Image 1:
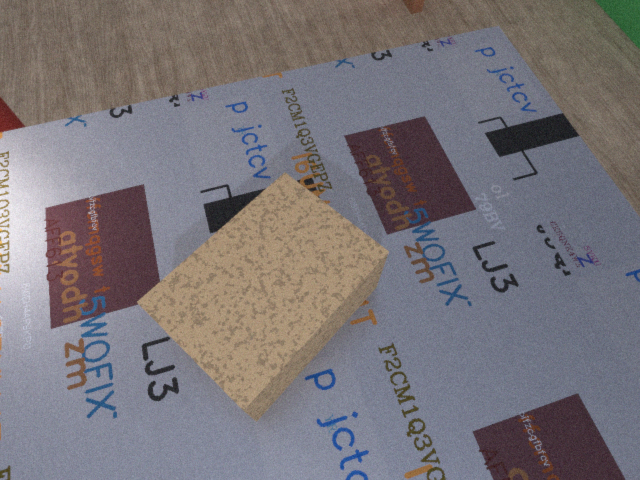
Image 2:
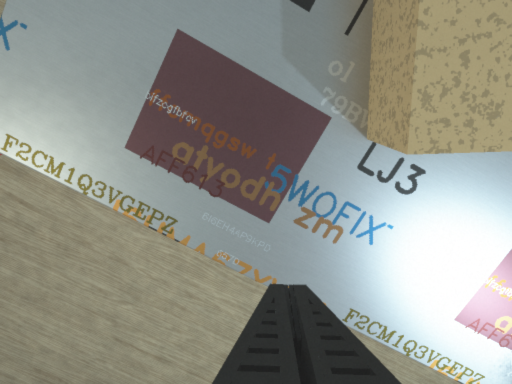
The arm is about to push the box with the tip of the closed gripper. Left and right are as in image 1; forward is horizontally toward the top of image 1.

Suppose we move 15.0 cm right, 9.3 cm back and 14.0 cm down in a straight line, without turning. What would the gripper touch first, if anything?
The box
